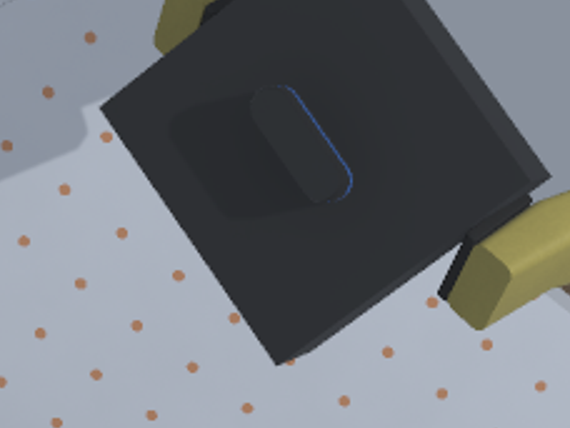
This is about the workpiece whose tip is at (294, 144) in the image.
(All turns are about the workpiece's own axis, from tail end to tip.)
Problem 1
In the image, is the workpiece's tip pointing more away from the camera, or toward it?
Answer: Toward

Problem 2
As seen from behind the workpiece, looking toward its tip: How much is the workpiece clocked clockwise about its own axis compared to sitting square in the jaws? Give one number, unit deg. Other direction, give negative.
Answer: -16
